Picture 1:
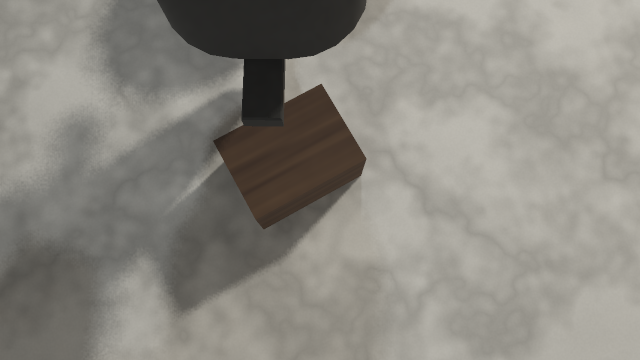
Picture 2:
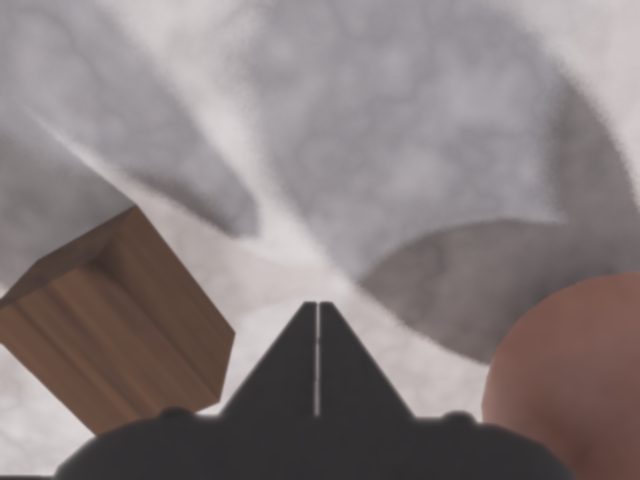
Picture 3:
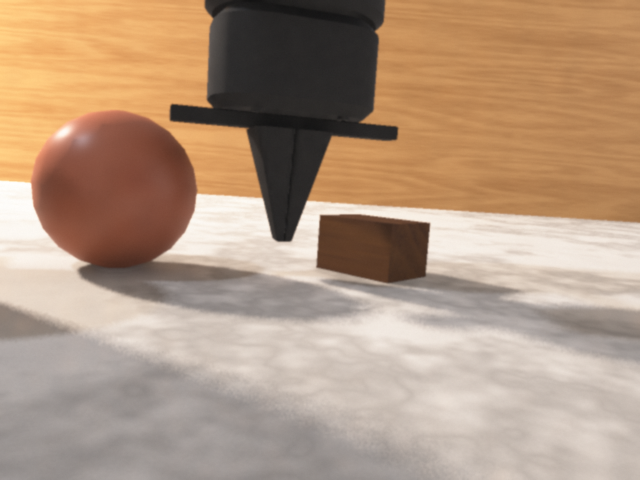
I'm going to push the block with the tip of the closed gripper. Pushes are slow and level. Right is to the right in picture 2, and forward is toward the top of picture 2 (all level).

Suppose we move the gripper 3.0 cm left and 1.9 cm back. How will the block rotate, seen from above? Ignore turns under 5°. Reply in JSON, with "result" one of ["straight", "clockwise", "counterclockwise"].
{"result": "clockwise"}

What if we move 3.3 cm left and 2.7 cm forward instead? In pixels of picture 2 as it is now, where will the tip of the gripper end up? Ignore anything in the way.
(150, 205)

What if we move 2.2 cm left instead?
(219, 317)

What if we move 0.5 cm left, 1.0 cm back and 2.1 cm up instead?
(290, 423)
